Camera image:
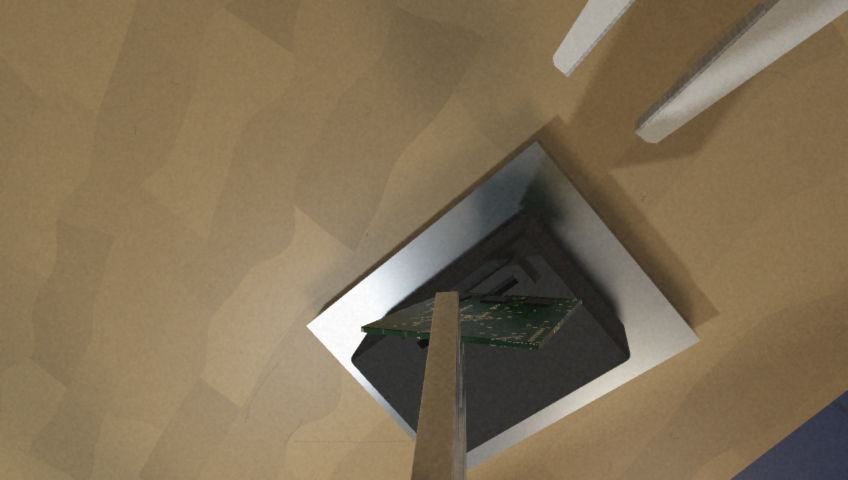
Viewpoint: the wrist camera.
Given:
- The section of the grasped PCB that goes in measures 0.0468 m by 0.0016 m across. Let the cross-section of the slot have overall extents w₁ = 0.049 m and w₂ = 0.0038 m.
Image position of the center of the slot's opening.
[465, 313]
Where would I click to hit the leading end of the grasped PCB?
[511, 297]
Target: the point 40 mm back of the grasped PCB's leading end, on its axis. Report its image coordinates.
[474, 319]
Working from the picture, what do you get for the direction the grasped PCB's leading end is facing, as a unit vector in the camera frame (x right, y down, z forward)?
[0.41, -0.06, 0.91]
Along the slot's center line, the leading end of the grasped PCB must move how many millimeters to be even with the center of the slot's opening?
12.7 mm
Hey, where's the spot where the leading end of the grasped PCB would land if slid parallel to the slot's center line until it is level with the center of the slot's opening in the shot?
[514, 282]
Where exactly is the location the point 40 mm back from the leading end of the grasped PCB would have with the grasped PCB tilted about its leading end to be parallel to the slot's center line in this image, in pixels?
[500, 357]
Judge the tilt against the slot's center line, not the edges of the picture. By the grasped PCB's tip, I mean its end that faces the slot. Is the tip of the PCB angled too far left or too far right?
Too far right
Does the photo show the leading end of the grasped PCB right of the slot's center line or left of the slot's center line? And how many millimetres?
Right, 14.6 mm
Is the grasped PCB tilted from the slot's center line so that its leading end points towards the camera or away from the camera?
Away
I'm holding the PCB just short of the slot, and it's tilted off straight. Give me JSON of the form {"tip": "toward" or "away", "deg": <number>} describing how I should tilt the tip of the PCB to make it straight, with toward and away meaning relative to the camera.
{"tip": "toward", "deg": 12}
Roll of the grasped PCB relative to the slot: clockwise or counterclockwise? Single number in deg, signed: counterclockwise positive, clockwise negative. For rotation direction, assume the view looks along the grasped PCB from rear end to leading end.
-37
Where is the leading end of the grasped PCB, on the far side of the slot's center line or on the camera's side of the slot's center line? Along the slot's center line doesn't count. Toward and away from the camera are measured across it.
Camera's side
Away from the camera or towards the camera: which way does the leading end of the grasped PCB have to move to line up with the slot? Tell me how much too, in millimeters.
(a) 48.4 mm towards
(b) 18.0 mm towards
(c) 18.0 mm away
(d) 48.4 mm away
c
